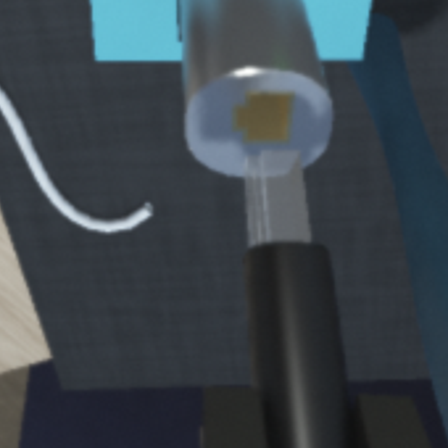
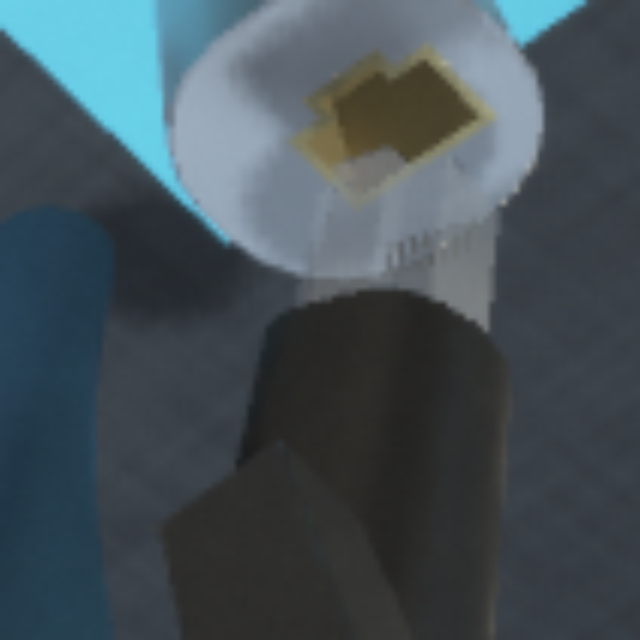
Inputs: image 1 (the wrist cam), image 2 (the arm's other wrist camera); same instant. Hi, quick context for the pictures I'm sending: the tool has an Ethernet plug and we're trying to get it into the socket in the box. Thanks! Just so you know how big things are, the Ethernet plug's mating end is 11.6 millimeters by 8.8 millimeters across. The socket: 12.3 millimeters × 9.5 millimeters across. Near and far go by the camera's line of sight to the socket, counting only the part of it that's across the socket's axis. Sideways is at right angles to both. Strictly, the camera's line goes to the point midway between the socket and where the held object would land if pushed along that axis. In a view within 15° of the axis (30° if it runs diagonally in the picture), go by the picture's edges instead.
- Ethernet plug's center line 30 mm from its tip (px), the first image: [296, 360]
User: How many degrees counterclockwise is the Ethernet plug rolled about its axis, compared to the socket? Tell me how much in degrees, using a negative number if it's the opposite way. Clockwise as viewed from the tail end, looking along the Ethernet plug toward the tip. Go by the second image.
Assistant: -3
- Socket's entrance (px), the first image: [268, 117]
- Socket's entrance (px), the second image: [391, 128]
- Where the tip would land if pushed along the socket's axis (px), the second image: [385, 135]
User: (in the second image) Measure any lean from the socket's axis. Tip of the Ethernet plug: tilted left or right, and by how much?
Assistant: Right by 19°
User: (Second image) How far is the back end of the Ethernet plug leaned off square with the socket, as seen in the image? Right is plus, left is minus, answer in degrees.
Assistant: -19°
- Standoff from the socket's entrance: 9 mm
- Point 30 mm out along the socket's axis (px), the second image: [477, 378]
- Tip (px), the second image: [406, 199]
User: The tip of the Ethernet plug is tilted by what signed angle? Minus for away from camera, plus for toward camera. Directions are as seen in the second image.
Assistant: +8°
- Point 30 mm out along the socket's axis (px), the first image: [293, 271]
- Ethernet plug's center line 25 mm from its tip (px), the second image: [365, 477]
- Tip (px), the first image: [275, 160]
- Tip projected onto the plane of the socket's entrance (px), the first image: [268, 120]
